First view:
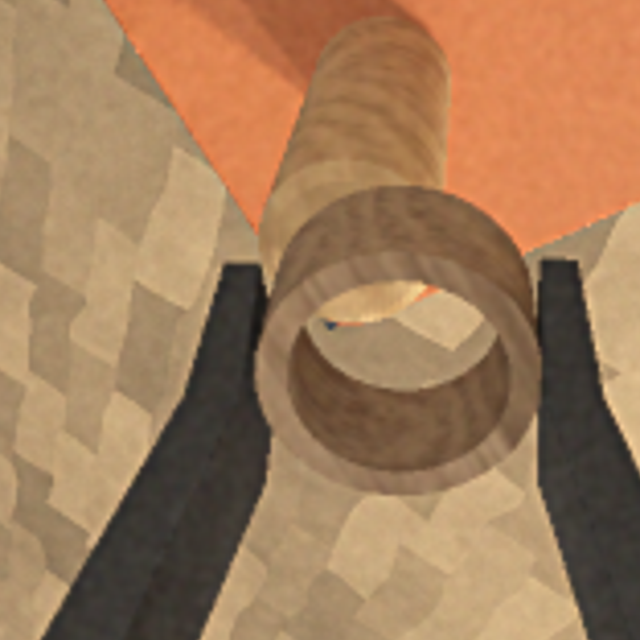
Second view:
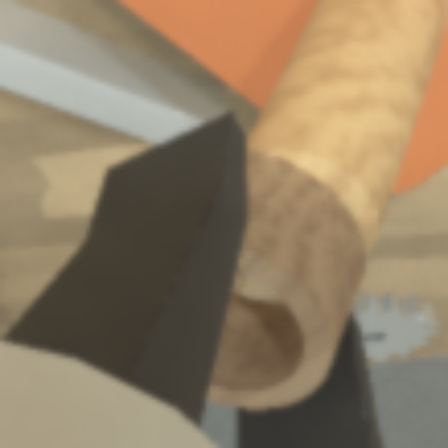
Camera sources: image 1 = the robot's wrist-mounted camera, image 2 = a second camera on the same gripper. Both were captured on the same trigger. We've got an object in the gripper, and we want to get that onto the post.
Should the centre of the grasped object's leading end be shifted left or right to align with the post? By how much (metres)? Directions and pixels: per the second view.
Right, 0.0045 m
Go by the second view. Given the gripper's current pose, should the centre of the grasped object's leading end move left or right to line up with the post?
Right
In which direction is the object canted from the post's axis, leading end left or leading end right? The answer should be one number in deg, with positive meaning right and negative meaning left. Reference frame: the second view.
1
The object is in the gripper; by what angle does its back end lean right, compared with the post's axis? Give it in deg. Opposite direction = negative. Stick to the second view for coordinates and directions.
-1
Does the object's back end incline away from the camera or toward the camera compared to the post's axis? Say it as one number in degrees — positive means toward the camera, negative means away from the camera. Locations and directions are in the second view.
2
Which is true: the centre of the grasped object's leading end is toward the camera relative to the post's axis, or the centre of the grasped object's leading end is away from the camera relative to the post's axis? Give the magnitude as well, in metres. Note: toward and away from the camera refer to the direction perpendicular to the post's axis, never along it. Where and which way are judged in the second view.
Toward, 0.0063 m
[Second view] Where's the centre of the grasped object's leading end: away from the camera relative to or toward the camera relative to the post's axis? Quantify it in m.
Toward, 0.0063 m
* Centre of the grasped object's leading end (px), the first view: [402, 304]
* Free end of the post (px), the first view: [346, 251]
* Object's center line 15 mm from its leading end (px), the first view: [399, 373]
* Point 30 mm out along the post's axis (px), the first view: [317, 383]
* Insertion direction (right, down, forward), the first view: [0.09, -0.55, 0.83]
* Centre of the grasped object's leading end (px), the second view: [254, 237]
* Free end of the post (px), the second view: [297, 222]
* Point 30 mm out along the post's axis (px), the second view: [230, 383]
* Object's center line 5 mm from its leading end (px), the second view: [242, 262]
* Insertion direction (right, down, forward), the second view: [0.32, -0.68, 0.66]
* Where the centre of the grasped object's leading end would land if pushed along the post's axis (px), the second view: [280, 180]
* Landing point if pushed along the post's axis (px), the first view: [408, 258]
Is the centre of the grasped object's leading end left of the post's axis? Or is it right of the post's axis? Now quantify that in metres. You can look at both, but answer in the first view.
Right, 0.0077 m
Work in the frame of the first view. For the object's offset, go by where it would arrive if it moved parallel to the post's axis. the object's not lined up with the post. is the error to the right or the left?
to the right
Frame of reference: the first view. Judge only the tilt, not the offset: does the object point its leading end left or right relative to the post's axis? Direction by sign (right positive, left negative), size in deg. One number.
-2
